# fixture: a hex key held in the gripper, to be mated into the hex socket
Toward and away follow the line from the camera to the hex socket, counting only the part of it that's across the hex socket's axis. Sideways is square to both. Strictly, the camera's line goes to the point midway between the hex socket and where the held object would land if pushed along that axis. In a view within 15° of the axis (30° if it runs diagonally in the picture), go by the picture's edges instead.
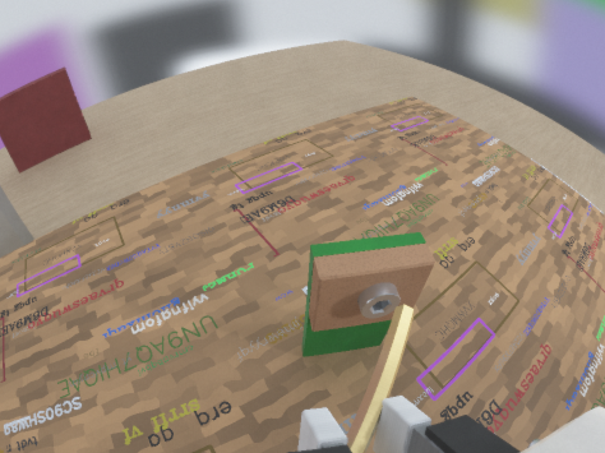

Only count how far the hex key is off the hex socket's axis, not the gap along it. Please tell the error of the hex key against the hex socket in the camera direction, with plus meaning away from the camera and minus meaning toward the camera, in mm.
-17.4 mm
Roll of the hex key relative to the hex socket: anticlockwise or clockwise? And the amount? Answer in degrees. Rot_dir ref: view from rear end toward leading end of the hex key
Hard to tell from this view: somewhere between 15° clockwise and 13° anticlockwise. I'd look again from closer, or from another side.
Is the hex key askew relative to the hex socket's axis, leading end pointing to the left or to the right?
Right
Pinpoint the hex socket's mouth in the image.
(381, 307)
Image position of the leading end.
(405, 310)
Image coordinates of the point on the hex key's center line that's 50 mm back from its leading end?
(365, 422)
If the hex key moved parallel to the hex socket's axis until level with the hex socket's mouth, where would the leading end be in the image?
(393, 281)
